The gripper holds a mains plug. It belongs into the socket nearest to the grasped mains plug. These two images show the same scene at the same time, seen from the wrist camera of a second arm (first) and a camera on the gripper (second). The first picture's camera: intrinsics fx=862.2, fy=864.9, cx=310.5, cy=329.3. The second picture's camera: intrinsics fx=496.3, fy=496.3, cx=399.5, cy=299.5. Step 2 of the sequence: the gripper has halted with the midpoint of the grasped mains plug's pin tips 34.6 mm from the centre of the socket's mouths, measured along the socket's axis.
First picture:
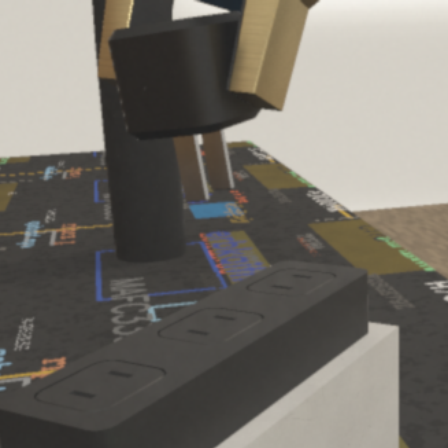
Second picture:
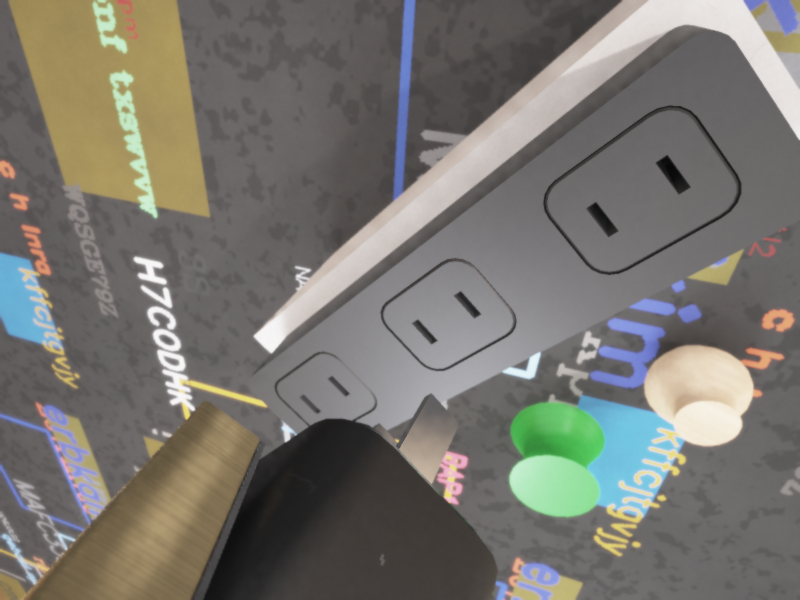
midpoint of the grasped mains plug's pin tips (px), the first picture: [210, 195]
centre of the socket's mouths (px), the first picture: [211, 325]
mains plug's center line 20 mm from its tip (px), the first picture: [196, 117]
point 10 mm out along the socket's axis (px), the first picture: [208, 289]
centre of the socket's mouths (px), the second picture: [445, 318]
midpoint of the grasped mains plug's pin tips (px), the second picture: [415, 423]
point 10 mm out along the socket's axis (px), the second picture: [434, 345]
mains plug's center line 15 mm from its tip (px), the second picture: [373, 497]
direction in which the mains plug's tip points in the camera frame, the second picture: [0.40, -0.46, 0.79]
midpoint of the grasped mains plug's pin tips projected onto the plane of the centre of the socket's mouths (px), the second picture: [459, 310]
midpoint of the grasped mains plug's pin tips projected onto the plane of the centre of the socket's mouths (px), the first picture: [220, 320]
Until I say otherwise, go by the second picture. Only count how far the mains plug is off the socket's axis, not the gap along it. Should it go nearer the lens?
No
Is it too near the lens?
Yes
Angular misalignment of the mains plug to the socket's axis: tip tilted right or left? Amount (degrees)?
6° right
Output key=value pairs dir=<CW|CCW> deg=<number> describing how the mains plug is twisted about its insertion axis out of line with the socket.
dir=CCW deg=3
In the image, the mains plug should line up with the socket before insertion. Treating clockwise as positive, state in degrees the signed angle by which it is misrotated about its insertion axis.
-3°
